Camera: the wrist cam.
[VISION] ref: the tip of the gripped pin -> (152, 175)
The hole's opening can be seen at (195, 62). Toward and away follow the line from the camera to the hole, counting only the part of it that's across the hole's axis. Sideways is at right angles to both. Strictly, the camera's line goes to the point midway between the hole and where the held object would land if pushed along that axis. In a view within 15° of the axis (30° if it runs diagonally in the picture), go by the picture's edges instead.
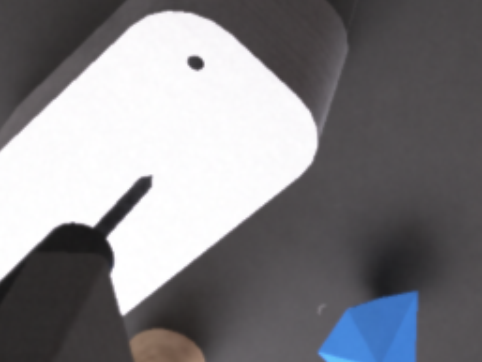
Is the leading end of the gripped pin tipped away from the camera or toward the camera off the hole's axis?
away
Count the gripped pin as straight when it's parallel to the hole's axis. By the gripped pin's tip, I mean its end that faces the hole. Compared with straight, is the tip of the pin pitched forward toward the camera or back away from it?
The tip is pitched back away from the camera.
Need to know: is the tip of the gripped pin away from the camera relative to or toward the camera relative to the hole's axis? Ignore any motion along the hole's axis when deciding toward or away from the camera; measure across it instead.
away
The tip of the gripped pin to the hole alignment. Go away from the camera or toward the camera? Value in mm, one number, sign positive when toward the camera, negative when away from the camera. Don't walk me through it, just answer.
4.5
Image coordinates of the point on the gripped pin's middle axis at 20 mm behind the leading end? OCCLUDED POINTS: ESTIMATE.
(91, 241)
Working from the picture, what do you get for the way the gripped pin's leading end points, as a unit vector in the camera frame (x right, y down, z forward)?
[0.01, -0.43, 0.90]
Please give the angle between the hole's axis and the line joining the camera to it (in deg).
32.0 degrees
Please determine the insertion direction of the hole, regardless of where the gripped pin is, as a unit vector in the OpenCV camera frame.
[0.02, -0.62, 0.78]
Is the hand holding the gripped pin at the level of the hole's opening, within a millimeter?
no
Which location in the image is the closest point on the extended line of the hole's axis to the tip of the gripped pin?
(153, 141)
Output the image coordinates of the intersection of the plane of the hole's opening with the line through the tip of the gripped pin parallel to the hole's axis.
(193, 94)
